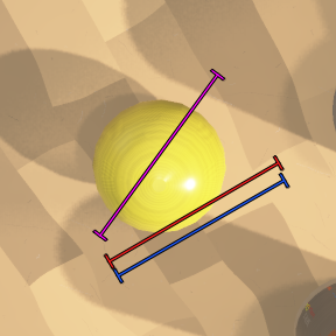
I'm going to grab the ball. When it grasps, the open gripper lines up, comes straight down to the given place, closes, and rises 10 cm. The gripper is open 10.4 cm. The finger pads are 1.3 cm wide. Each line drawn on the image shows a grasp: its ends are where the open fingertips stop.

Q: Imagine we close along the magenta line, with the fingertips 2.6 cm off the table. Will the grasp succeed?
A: Yes.
